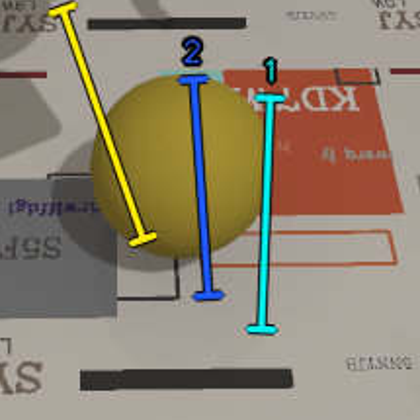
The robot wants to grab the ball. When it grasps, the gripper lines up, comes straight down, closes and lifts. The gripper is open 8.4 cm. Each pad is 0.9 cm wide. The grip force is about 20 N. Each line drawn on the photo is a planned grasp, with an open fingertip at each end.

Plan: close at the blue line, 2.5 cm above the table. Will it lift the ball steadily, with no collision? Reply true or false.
true
